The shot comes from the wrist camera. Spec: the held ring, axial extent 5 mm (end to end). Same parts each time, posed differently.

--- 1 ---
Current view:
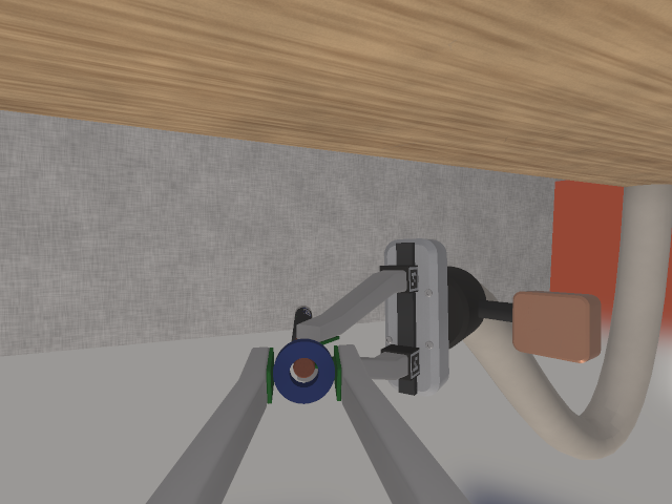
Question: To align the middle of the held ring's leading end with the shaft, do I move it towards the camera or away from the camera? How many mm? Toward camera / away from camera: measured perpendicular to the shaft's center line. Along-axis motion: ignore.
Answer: 0.0 mm
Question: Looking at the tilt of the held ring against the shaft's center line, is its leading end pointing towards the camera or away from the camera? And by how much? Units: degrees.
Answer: 0 degrees
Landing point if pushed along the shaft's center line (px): x=304, y=367
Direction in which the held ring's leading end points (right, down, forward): [-0.07, 0.02, 1.00]

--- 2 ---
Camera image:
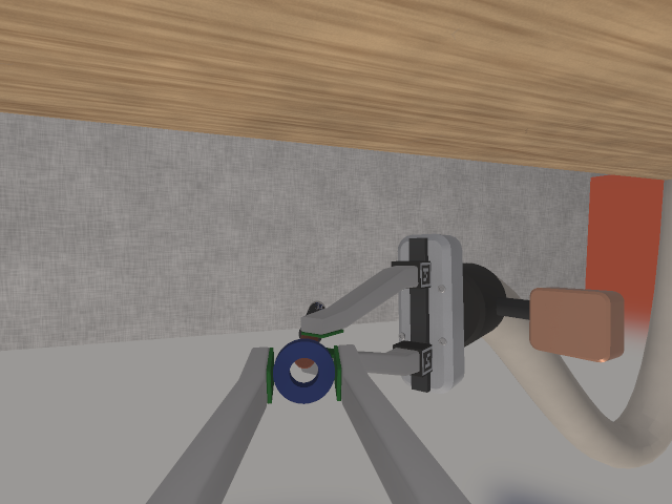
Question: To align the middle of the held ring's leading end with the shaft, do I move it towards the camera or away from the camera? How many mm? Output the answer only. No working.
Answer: Towards, 2.7 mm
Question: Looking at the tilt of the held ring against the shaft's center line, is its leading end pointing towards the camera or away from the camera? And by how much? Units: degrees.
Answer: Away, 1 degree
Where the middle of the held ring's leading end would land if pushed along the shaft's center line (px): x=304, y=365
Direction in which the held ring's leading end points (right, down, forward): [-0.07, 0.02, 1.00]

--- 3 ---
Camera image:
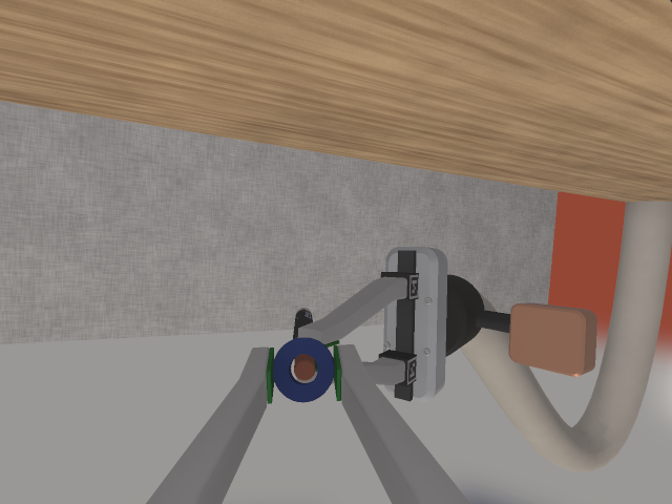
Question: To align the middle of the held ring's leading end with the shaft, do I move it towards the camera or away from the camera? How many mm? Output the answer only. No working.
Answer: Away, 2.4 mm
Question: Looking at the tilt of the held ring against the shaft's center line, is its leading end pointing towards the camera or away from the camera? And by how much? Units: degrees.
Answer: Away, 13 degrees
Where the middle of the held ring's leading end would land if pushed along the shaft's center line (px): x=305, y=364
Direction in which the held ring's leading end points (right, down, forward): [0.07, 0.23, 0.97]

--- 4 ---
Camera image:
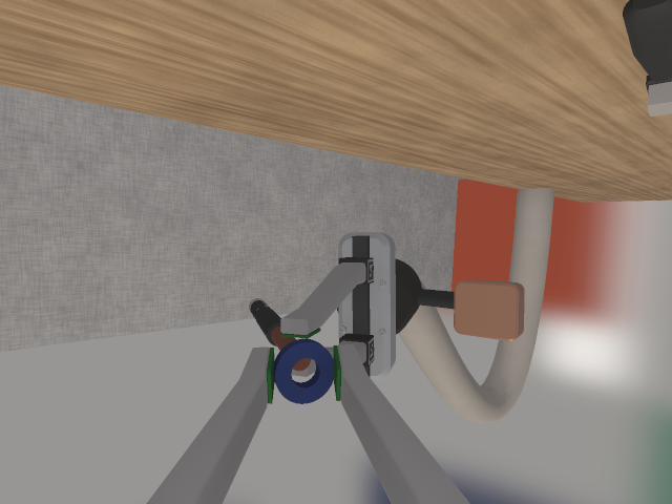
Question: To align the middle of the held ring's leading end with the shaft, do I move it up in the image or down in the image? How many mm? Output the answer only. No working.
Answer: Up, 2.2 mm
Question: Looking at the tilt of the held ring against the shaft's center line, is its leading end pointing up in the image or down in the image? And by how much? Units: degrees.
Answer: 0 degrees
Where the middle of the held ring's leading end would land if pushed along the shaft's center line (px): x=301, y=366
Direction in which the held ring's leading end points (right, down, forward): [-0.30, -0.01, 0.95]

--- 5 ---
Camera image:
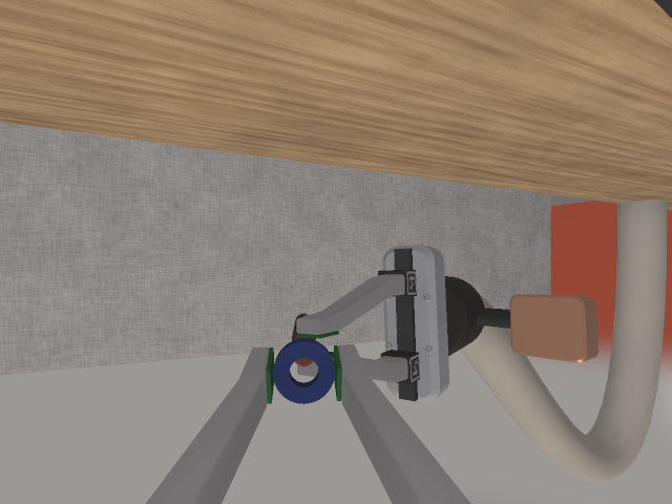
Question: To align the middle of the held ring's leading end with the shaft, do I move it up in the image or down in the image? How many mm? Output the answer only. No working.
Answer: Up, 3.8 mm
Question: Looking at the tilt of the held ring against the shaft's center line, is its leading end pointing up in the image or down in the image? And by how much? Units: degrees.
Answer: Up, 4 degrees
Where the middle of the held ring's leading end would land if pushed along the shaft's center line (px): x=304, y=366
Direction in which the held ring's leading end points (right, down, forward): [-0.07, 0.02, 1.00]
